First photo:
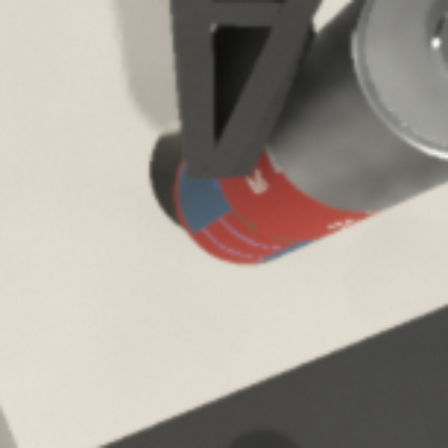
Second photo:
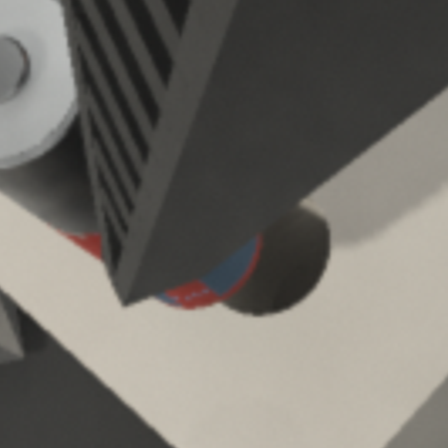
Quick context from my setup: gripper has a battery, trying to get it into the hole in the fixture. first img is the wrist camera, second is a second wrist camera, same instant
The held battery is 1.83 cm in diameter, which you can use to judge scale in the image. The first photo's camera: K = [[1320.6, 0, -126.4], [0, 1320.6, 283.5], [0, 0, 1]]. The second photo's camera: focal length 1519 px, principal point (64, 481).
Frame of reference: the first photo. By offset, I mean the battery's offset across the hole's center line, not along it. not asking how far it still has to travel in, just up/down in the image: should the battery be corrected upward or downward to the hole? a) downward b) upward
b
